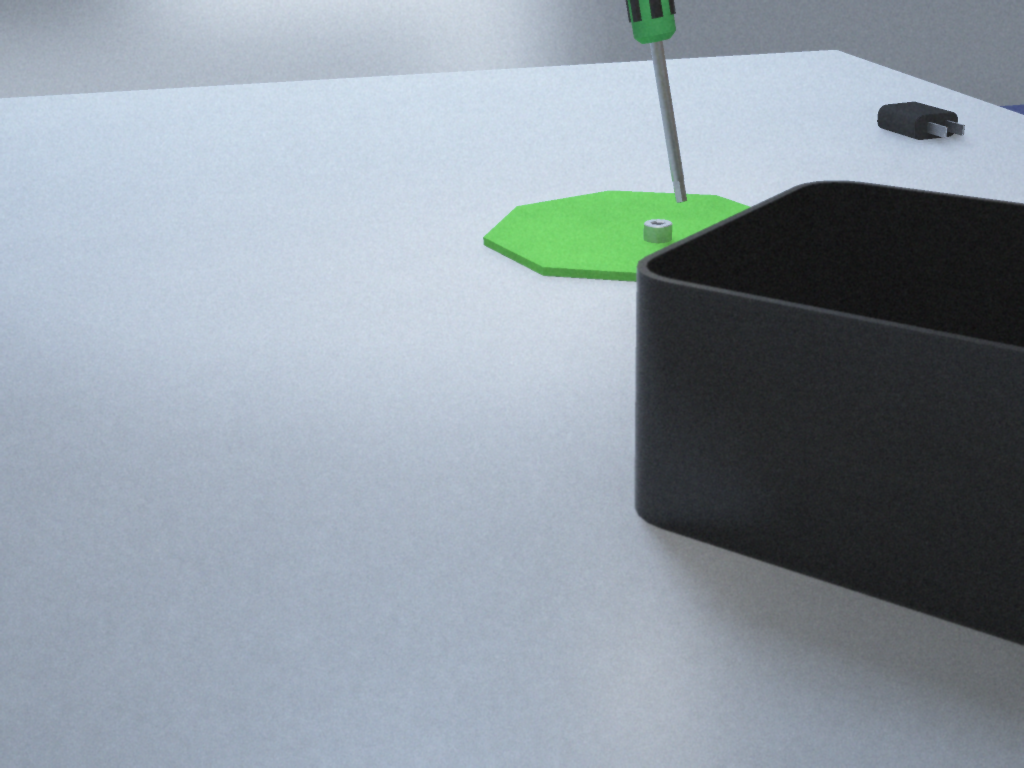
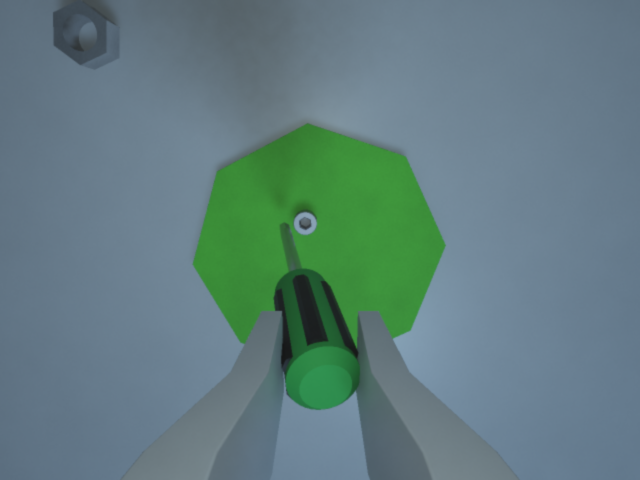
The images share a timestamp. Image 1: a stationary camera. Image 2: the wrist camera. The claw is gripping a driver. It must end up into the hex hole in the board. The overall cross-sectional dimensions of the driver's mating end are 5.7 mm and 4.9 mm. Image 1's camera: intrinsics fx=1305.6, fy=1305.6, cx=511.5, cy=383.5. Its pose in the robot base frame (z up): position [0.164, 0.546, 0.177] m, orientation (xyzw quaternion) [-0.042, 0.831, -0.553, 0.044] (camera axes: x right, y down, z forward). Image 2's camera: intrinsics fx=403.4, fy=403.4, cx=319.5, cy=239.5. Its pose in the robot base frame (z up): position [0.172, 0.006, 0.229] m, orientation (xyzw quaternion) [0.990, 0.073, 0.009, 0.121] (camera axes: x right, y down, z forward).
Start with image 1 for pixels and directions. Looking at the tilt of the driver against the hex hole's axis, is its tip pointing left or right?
right
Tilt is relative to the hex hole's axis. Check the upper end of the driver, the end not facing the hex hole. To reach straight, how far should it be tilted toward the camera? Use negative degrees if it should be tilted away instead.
4.7°
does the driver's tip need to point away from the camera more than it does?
yes
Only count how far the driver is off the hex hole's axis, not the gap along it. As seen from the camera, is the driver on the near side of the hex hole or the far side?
far
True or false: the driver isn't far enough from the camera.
False
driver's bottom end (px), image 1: (681, 201)
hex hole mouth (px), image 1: (658, 222)
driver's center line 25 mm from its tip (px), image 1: (673, 147)
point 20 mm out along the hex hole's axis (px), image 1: (658, 180)
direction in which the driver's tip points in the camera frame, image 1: [0.19, 0.94, 0.28]
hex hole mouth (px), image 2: (305, 223)
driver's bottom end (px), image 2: (284, 227)
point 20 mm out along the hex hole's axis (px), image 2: (303, 231)
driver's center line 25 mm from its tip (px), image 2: (288, 243)
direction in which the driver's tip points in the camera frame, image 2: [-0.16, -0.34, 0.93]
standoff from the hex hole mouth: 9.6 mm
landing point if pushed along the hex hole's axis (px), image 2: (285, 223)
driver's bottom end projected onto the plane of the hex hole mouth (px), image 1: (681, 222)
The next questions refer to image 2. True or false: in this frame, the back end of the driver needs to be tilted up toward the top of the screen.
True
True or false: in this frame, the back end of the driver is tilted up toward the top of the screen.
False
